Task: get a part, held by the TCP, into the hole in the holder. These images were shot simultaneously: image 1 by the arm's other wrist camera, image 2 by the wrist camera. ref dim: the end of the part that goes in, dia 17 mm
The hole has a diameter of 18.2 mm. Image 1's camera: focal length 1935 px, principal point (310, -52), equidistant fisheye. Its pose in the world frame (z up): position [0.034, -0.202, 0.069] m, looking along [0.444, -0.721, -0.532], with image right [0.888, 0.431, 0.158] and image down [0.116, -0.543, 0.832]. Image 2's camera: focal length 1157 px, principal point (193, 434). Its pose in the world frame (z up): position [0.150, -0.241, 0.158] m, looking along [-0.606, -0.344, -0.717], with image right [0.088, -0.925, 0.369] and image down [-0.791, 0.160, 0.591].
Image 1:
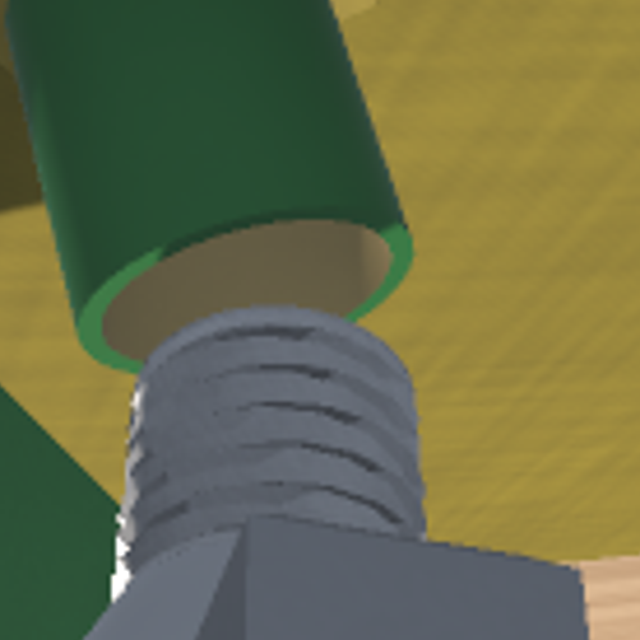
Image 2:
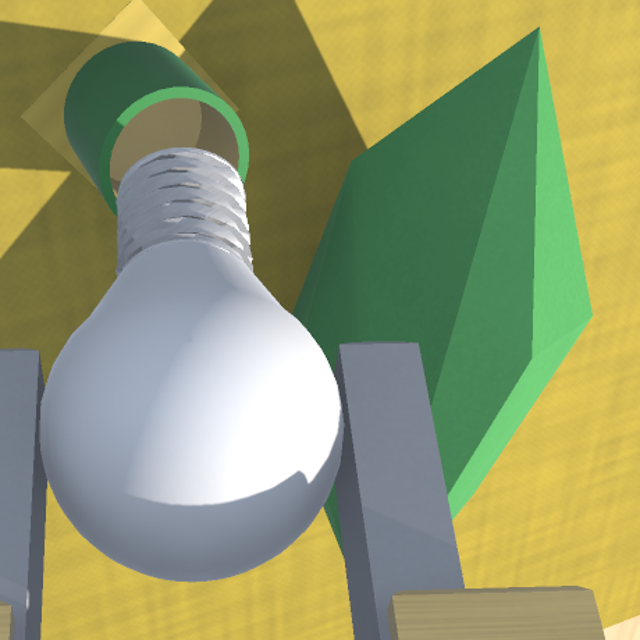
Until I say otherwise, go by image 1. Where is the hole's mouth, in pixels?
(247, 297)

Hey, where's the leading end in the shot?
(274, 400)

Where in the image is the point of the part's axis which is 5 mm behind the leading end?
(273, 465)

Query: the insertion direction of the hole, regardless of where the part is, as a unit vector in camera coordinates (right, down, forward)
[-0.27, -0.79, 0.55]

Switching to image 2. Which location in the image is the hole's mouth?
(175, 165)

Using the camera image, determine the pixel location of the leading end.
(181, 193)

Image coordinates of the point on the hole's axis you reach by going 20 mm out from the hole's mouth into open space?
(221, 222)

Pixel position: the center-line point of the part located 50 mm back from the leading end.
(195, 528)

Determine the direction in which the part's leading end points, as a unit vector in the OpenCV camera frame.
[-0.04, -0.82, 0.57]

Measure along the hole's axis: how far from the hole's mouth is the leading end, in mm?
7.5 mm

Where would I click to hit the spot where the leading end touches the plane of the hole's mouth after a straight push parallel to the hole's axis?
(165, 173)

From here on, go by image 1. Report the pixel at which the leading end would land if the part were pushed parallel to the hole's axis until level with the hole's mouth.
(241, 286)

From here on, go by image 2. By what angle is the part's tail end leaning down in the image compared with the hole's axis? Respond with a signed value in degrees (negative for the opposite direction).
21

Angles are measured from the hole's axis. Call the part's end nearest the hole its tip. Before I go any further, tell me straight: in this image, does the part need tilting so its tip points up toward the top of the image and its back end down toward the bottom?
No

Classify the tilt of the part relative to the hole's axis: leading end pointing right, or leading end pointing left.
right

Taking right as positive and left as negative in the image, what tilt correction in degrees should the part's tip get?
-14°

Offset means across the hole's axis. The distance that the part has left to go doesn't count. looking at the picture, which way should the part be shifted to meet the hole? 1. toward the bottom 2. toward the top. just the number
2

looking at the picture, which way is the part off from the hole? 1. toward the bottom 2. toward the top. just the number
1

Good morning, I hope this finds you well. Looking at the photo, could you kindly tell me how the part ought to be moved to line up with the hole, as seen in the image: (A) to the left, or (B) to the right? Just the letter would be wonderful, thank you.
B

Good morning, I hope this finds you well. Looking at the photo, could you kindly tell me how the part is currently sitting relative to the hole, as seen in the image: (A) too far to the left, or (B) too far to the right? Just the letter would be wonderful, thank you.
A
